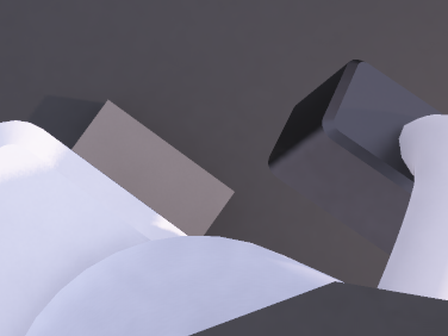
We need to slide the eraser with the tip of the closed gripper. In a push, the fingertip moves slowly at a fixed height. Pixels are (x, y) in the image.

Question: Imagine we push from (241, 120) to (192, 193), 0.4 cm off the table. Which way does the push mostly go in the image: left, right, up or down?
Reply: down

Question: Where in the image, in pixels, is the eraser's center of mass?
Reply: (151, 170)

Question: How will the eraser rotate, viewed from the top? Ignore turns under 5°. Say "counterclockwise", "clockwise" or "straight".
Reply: clockwise
